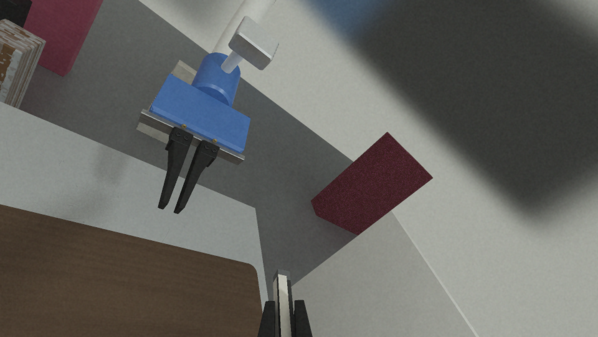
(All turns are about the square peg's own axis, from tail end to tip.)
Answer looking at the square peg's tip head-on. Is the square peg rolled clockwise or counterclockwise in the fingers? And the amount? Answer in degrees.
23.5° counterclockwise
